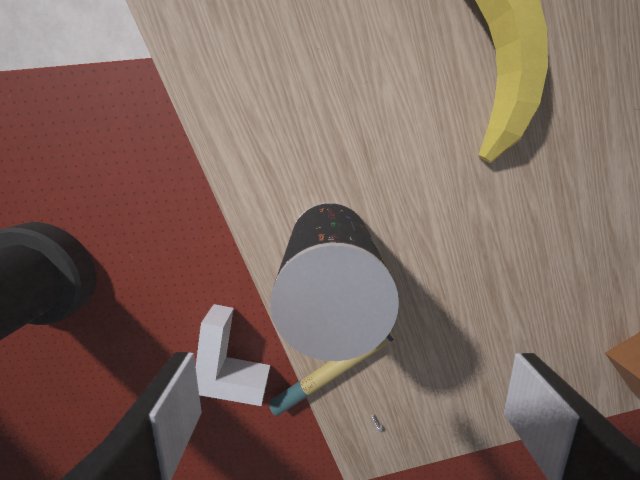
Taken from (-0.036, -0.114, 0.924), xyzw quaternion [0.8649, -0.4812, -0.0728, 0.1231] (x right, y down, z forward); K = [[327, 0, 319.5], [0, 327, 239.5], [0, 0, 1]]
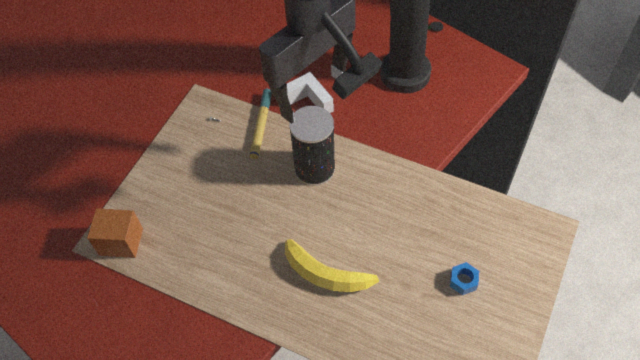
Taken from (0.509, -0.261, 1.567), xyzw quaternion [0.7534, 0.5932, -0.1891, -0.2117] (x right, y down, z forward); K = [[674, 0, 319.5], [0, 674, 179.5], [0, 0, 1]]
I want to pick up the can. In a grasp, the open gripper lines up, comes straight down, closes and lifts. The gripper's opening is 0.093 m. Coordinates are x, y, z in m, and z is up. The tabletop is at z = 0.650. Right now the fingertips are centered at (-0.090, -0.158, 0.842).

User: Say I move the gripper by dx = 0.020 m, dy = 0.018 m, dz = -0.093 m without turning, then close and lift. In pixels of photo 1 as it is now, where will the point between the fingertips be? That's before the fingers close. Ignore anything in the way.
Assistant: (330, 224)

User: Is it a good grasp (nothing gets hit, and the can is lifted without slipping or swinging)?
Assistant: No.

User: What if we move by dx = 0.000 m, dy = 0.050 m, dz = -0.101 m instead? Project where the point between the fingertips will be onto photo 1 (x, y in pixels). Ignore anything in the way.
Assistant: (264, 221)

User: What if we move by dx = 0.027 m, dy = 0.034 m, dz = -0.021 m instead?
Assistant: (305, 232)

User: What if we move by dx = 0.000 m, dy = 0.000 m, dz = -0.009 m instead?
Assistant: (350, 364)

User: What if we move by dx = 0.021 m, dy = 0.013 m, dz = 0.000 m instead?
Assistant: (353, 309)

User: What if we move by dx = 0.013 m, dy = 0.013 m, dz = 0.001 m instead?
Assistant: (340, 334)

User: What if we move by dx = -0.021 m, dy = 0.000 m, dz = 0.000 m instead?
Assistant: (316, 430)

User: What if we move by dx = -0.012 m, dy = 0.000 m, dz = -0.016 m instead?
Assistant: (330, 376)
